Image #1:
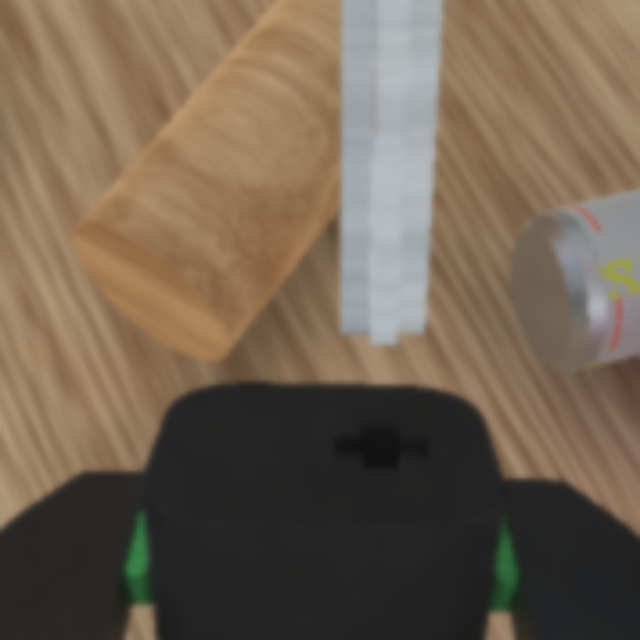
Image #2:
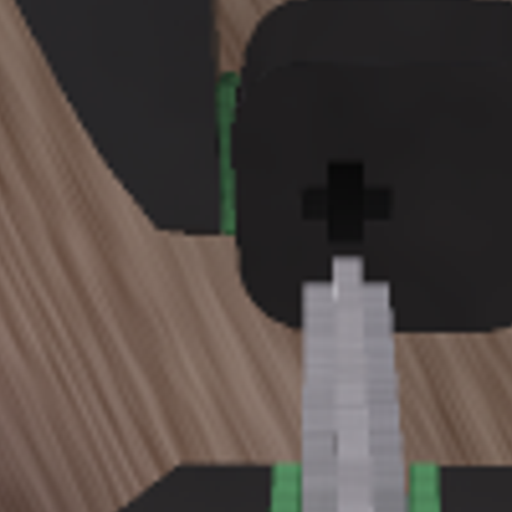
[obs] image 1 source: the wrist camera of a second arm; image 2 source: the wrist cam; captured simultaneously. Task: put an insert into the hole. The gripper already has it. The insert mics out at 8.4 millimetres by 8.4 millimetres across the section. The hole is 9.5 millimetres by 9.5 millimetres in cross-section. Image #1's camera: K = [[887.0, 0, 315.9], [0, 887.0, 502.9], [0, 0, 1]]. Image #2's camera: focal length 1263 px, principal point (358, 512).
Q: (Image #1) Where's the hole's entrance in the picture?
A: (380, 446)

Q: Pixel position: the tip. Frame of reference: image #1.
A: (382, 329)

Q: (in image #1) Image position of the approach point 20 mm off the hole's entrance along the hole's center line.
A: (391, 251)

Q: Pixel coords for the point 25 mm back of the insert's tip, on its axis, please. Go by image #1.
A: (389, 52)

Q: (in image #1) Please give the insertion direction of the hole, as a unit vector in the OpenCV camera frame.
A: [-0.01, 0.86, 0.52]

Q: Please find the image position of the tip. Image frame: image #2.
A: (346, 295)

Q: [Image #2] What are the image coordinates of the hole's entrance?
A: (346, 203)

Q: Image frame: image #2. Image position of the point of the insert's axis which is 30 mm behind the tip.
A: (352, 478)

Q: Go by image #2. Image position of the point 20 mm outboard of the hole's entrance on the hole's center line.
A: (343, 304)

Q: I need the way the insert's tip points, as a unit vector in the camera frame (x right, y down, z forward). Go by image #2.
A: [-0.02, -0.64, 0.77]

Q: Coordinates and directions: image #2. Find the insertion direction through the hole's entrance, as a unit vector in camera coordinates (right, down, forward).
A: [0.00, -0.66, 0.75]

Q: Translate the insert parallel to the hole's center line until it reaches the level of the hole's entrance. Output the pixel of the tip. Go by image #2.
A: (347, 241)

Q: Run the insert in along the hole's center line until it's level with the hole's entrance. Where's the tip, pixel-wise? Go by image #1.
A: (376, 426)

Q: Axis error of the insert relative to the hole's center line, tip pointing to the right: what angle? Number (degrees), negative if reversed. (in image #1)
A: 1

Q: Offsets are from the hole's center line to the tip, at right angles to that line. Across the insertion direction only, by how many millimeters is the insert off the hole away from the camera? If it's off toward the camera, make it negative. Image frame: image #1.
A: +4.5 mm

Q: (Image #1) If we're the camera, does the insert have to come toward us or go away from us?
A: toward us

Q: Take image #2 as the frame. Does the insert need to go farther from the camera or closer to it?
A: Closer to the camera, by 4.5 mm.

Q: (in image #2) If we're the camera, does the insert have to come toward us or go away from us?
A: toward us
